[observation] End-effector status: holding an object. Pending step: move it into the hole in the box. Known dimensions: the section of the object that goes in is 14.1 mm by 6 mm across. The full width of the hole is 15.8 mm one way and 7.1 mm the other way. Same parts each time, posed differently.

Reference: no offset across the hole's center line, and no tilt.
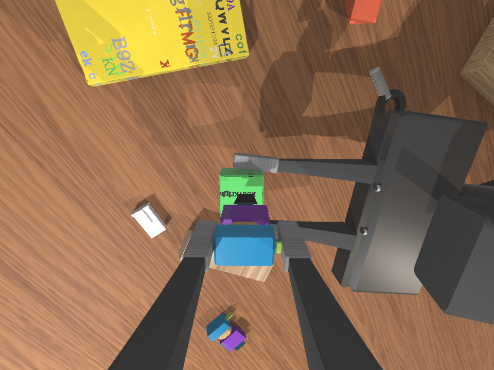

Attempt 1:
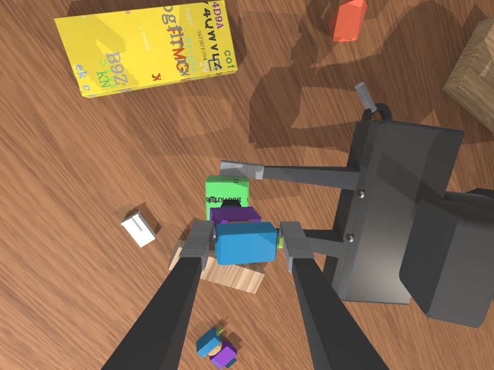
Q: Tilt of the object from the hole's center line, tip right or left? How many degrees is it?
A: left, 14 degrees
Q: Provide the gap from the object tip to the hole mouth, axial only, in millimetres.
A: 15 mm

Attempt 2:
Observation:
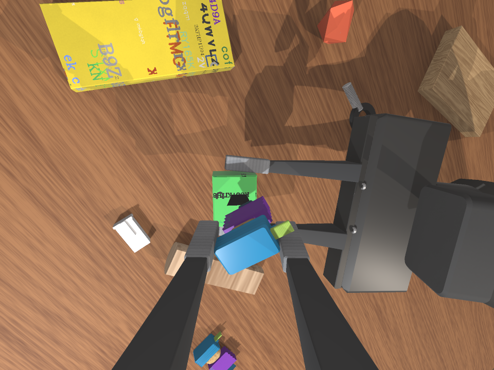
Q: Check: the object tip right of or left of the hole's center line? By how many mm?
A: right, 4 mm
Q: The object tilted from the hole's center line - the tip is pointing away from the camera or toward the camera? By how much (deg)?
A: toward, 4 degrees
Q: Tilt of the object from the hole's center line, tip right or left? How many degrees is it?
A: right, 8 degrees
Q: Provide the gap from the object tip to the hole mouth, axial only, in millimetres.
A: 12 mm

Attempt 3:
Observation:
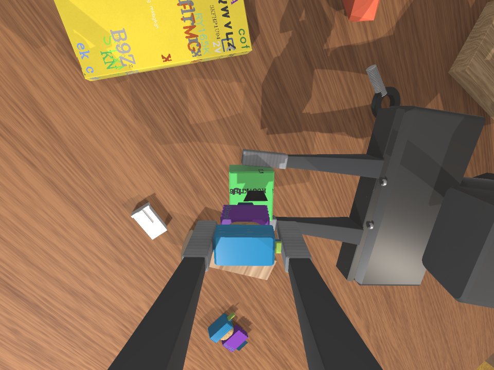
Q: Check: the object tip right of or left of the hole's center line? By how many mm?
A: left, 8 mm
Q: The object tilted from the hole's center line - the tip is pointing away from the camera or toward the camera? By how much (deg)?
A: away, 1 degree
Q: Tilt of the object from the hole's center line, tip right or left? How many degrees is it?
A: right, 4 degrees
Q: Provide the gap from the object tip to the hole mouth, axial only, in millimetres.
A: 11 mm

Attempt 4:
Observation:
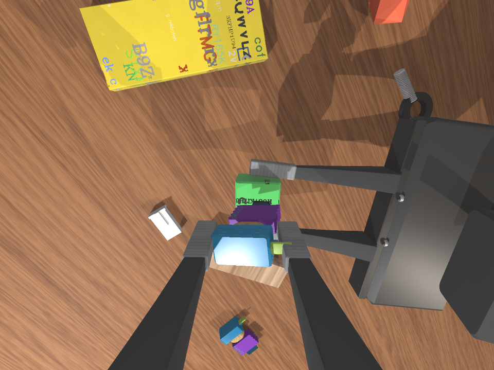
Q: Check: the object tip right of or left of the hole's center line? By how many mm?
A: 0 mm
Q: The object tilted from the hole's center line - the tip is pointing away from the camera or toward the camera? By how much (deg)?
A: toward, 1 degree
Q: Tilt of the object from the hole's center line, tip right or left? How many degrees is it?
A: right, 10 degrees
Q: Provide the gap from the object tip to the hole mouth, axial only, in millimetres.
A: 10 mm

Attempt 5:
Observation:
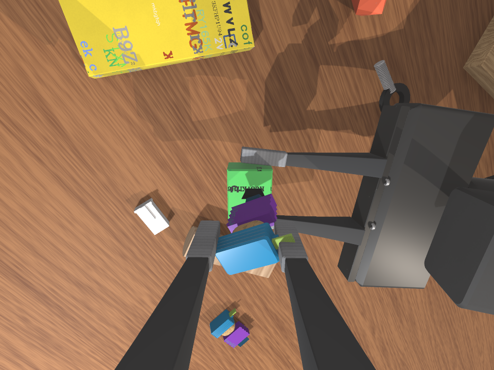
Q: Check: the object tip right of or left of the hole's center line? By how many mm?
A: 0 mm
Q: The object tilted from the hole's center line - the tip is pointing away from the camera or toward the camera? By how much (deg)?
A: toward, 8 degrees
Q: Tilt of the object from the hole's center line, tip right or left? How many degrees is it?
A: right, 8 degrees
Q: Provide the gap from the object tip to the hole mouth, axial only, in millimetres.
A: 11 mm

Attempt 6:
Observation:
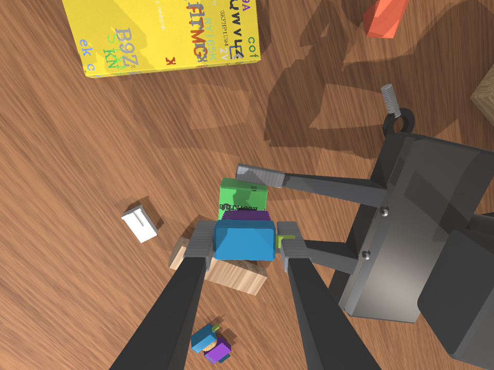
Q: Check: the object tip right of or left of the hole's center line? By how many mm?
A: 0 mm
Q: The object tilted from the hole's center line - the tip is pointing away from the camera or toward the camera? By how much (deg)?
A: away, 10 degrees
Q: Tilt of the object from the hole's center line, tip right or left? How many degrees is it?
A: right, 1 degree
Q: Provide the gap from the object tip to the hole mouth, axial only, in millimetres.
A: 1 mm
